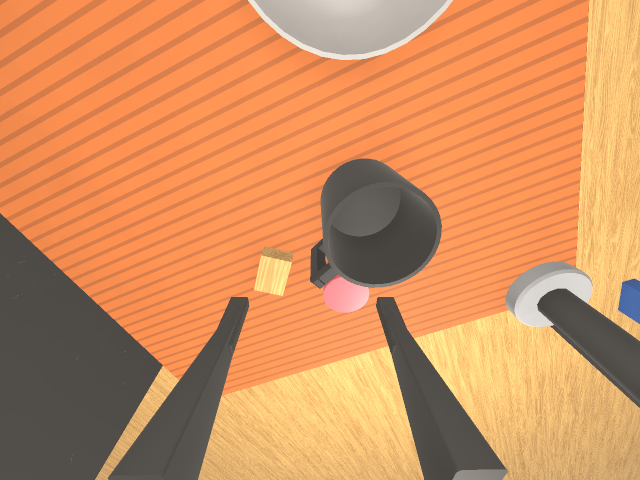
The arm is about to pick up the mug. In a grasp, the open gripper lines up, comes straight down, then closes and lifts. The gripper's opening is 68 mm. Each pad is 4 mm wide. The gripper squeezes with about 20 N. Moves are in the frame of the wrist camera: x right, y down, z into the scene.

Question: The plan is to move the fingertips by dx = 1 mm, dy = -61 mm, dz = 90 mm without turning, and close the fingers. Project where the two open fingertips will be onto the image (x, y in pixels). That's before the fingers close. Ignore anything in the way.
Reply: (278, 208) and (354, 209)

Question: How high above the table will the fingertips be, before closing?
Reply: 42 mm

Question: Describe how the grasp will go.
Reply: It's held firmly, and lifts cleanly.

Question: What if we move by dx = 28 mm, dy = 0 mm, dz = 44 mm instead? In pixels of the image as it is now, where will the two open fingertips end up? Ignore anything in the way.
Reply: (305, 286) and (401, 286)

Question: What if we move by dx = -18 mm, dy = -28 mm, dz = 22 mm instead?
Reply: (230, 248) and (340, 248)

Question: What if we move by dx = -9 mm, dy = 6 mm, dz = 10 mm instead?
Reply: (237, 308) and (355, 308)

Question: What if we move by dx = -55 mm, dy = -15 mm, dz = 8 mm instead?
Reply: (154, 271) and (275, 272)
